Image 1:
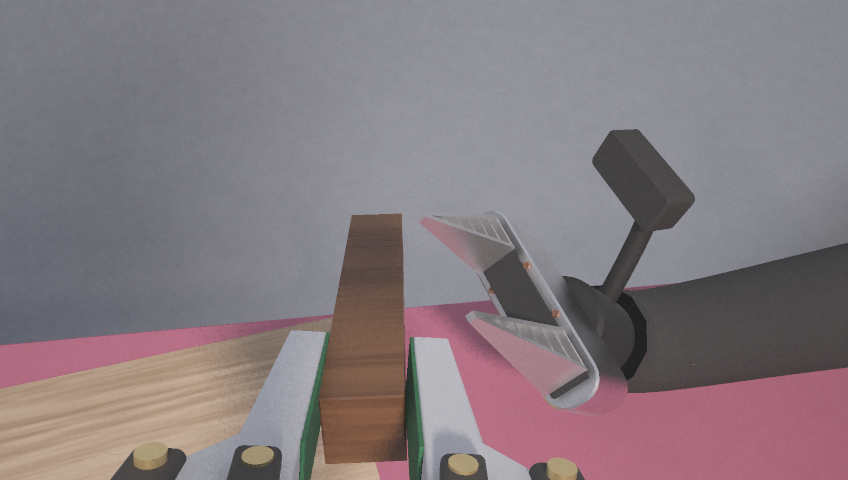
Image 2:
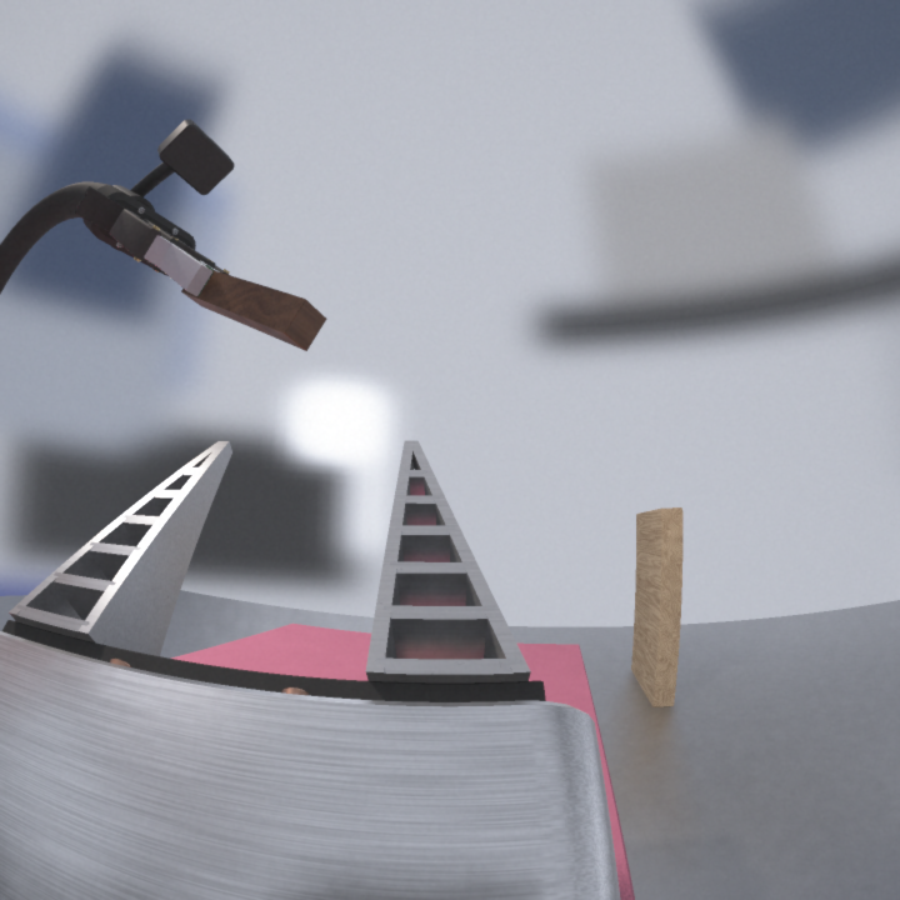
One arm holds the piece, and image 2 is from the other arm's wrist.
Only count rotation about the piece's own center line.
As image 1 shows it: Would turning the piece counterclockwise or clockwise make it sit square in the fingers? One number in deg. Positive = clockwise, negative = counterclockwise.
6
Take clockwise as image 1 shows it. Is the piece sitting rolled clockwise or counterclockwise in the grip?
counterclockwise
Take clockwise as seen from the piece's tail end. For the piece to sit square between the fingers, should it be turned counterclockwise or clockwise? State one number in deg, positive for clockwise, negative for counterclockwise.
6
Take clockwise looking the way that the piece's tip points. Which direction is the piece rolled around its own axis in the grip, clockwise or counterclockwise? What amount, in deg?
6 deg counterclockwise
